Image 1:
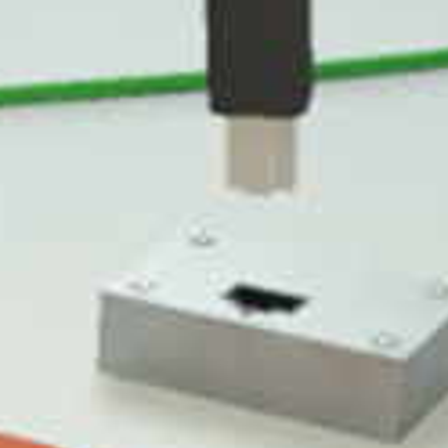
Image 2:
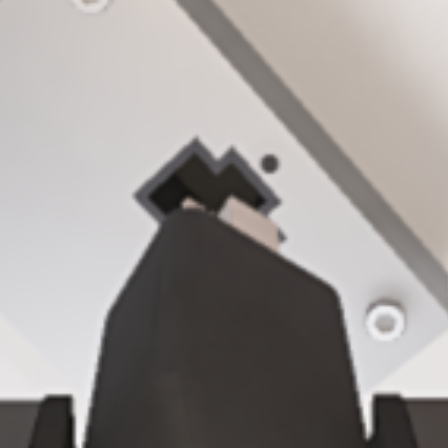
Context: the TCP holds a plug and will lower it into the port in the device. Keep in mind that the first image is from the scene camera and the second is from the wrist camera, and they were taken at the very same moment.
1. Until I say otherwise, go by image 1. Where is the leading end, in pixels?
(262, 184)
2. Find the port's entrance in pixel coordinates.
(265, 298)
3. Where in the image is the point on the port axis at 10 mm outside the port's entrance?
(268, 246)
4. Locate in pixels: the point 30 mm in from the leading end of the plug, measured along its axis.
(259, 22)
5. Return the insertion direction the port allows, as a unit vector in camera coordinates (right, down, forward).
[-0.01, 0.95, 0.31]
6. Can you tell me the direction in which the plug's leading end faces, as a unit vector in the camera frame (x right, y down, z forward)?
[0.07, 0.94, 0.33]
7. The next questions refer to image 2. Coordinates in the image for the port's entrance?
(209, 216)
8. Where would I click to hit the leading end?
(222, 258)
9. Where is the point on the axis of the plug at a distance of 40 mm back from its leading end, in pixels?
(223, 438)
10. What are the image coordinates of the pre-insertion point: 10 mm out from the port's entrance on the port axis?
(200, 245)
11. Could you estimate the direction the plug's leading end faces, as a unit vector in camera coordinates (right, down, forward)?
[0.01, -0.50, 0.87]
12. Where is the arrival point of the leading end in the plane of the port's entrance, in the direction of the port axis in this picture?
(241, 189)
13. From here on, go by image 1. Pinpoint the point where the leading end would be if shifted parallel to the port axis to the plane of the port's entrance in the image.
(254, 306)
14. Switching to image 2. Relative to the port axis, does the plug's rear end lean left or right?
right
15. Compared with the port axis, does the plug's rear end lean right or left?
right
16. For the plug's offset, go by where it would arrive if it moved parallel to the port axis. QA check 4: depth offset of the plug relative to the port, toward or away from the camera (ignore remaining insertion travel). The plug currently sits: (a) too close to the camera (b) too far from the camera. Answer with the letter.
a
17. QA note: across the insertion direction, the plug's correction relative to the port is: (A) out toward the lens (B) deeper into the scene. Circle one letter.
B
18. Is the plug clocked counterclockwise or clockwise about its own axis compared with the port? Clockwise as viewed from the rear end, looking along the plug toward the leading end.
counterclockwise
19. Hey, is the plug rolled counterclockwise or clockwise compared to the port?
counterclockwise
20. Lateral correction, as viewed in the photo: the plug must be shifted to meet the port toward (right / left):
Left
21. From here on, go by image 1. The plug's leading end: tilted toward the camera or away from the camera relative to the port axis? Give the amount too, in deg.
away, 2°
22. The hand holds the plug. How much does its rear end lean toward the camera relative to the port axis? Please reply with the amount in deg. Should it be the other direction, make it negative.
+2
